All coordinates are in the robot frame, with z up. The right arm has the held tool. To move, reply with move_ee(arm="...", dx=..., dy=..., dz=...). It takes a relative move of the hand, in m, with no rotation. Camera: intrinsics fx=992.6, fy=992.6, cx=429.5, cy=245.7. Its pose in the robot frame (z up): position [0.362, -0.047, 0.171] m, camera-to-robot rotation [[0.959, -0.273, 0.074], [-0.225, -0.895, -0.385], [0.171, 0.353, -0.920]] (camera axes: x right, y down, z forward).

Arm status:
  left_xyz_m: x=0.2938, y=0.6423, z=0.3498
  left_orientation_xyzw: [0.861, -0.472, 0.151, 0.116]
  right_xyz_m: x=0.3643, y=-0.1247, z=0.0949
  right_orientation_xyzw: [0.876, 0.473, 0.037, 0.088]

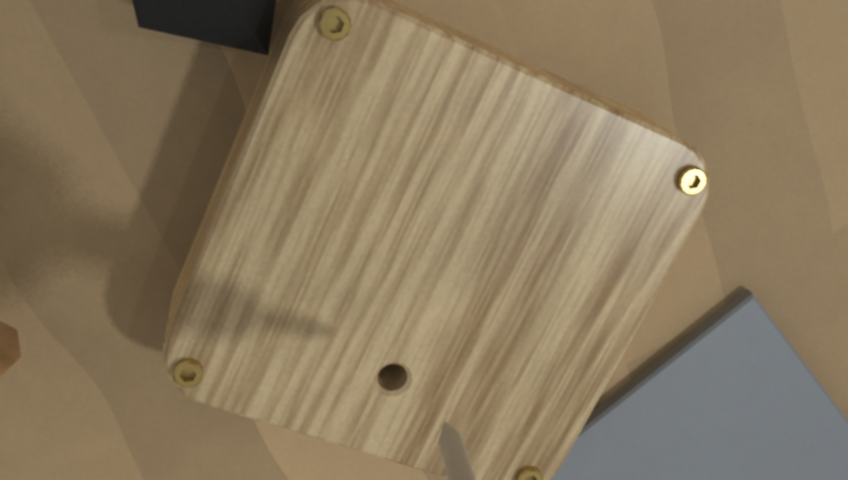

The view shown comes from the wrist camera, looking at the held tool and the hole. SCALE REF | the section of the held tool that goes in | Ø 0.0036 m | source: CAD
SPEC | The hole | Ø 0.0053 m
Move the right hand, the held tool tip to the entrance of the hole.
move_ee(arm="right", dx=-0.0056, dy=-0.0048, dz=-0.0254)
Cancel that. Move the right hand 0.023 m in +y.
move_ee(arm="right", dx=0.0000, dy=0.0230, dz=0.0000)
